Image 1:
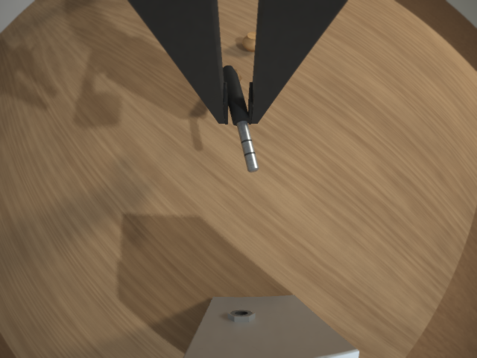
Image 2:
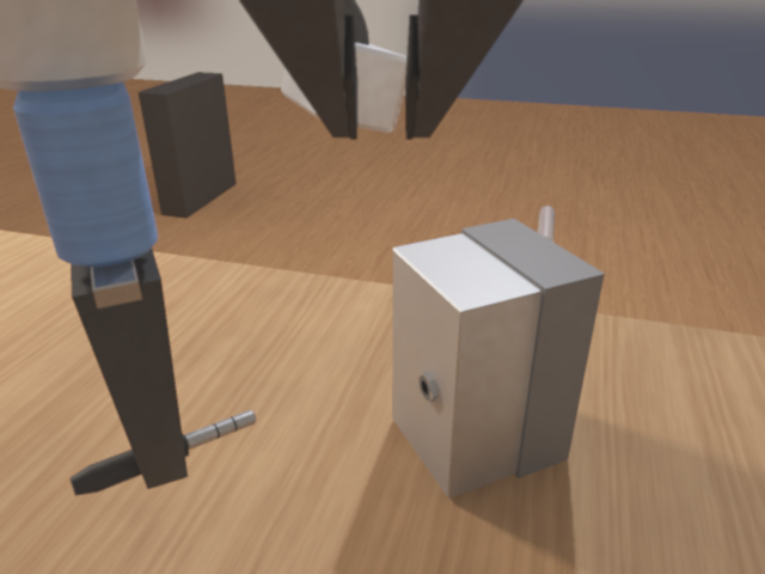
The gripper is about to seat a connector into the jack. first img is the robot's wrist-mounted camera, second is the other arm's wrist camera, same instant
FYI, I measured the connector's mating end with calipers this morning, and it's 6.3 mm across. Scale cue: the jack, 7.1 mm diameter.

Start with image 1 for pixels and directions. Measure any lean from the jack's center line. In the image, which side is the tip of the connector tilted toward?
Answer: Right

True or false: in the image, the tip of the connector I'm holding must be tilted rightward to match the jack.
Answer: False

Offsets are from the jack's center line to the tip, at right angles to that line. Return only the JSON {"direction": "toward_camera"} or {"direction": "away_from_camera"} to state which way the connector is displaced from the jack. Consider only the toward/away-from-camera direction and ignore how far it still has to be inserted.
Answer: {"direction": "toward_camera"}

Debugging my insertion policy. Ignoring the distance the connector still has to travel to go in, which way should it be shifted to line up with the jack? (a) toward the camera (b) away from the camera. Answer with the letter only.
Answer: b

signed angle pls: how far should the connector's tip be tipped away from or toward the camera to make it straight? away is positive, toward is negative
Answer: -4.4°

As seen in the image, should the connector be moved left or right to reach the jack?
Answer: Left

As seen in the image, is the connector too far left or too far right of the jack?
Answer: Too far right

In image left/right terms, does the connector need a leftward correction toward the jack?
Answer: Yes
